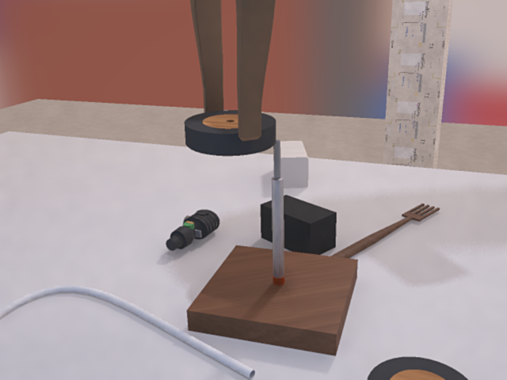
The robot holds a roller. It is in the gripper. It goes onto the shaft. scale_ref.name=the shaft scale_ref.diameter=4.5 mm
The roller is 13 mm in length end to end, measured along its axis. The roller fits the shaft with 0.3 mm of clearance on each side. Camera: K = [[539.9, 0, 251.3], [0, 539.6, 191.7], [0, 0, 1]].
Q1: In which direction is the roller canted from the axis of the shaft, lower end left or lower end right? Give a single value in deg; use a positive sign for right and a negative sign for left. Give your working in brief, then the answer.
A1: Lower end at [230, 142]
10 mm back along its center line: [230, 126]
If it were straight, that would be at [230, 126]
The difference has a component of 0.4 px right
At about 1.65 px/mm, that's 0.4 / 1.65 = 0.2 mm
Its rear end leans asin(0.2 / 10) = 1° that way, so its lower end points left
Final answer: -1
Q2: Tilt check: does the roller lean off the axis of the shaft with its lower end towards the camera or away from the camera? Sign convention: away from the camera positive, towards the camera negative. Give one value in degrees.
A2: 1
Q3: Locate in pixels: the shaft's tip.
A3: [276, 140]
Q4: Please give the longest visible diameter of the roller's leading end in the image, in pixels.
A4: 90 px
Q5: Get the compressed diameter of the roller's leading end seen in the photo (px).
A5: 26 px
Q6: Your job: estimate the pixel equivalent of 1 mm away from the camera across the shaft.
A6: 0.4
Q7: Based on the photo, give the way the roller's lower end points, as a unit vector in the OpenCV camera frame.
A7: [0.01, 0.93, 0.38]
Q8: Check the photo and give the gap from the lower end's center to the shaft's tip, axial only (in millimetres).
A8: 1.5 mm
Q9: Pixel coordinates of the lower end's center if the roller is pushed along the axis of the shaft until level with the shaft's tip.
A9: [230, 144]
